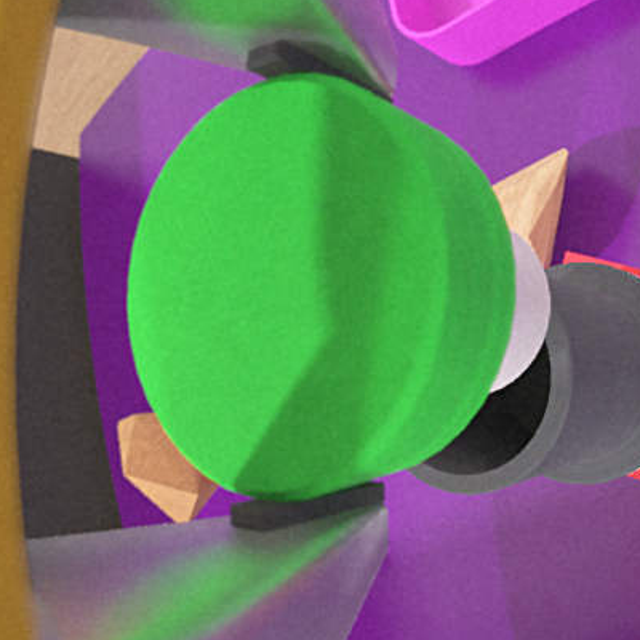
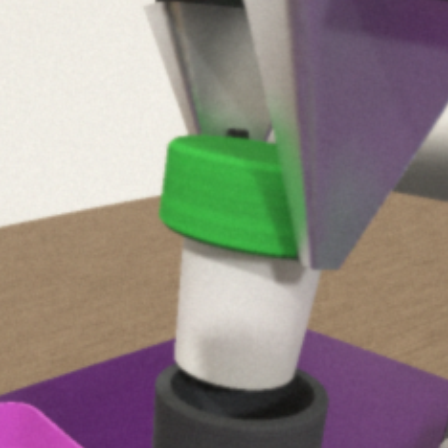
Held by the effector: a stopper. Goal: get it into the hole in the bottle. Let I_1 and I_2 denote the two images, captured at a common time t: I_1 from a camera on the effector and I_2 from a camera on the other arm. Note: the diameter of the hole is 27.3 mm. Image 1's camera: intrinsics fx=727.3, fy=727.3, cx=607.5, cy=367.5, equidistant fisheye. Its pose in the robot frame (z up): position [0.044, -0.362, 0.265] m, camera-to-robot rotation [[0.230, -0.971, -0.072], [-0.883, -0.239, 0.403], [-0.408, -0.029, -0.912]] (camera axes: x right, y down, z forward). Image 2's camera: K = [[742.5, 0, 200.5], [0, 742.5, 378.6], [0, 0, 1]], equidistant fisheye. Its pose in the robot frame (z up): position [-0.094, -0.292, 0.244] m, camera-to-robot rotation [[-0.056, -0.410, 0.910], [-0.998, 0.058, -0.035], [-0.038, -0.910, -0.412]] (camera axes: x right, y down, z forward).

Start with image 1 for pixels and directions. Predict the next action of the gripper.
Swing the stopper's tail end 4° away from the viewer, pivoting on its tip. Shift the stopper 9.4 mm toward the bottom of the picture and 0.9 mm away from the viewer. Then push it straight in.
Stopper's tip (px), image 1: [466, 306]
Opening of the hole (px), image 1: [458, 375]
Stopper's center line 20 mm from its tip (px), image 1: [387, 297]
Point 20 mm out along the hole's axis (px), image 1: [371, 377]
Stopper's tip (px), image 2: [234, 362]
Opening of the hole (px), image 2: [242, 386]
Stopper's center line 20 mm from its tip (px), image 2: [250, 266]
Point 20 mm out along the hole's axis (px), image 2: [253, 284]
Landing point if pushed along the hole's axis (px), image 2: [234, 366]
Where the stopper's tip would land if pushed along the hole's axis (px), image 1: [469, 307]
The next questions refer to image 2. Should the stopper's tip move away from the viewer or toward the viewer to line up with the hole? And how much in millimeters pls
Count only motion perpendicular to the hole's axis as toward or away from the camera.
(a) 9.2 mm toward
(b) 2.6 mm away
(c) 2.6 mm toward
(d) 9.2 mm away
a
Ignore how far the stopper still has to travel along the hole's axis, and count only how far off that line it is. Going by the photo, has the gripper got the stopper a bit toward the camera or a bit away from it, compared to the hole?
A bit away from the camera, 9.2 mm.
